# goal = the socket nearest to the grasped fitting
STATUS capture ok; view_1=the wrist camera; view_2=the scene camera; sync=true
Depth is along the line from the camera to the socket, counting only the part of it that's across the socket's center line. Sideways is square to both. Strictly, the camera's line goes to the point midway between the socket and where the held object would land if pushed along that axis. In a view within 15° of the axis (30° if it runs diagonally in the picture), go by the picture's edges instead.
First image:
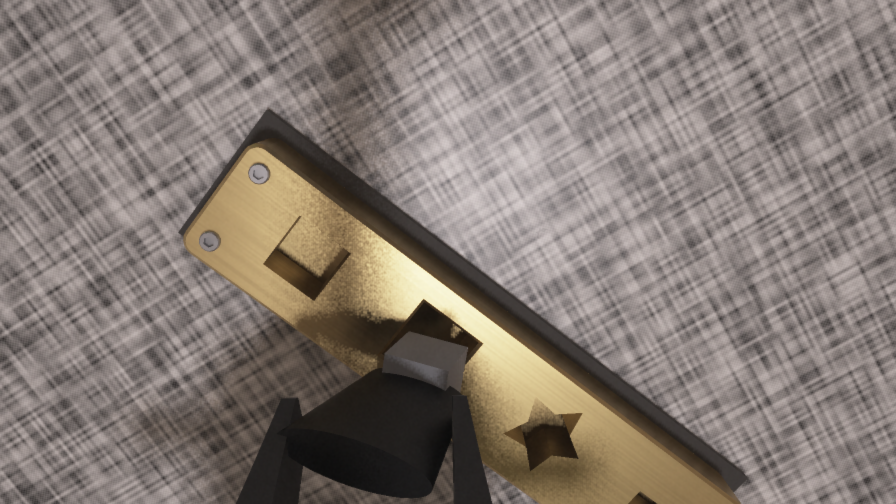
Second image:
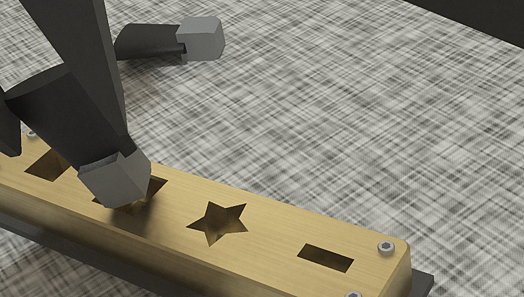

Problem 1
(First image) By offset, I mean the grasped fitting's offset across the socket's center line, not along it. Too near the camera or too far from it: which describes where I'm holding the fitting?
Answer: Too far from it.
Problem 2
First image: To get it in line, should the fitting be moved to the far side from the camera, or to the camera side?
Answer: To the camera side, 2.5 mm.
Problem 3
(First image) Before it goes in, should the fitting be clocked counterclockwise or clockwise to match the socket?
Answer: clockwise
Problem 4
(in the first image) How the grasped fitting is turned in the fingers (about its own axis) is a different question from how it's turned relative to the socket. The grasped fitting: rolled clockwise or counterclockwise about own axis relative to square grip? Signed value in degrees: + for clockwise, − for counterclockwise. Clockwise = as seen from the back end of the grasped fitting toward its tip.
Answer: +10
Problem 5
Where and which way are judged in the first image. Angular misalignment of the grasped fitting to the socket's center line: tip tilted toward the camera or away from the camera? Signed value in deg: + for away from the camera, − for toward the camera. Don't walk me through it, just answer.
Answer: +1
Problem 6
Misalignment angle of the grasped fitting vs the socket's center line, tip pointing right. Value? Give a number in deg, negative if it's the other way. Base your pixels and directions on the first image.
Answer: +18
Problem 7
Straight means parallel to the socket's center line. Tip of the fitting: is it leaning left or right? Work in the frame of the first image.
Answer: Right.
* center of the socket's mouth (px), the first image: (430, 349)
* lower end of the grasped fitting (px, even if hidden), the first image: (437, 363)
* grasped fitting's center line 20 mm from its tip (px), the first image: (405, 400)
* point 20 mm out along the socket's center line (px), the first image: (429, 387)
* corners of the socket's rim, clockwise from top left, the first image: (424, 303), (478, 344), (436, 394), (381, 355)
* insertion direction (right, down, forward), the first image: [0.00, -0.23, 0.97]
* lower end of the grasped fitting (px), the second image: (132, 190)
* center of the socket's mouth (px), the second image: (130, 190)
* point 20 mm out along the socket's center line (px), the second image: (111, 139)
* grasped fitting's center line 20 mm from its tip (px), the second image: (93, 144)
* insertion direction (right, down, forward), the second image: [0.16, 0.77, 0.61]
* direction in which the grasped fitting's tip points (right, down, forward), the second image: [0.46, 0.69, 0.57]
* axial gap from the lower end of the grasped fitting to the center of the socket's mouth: 2.1 mm
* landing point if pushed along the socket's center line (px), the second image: (134, 195)
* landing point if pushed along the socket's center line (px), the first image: (437, 360)
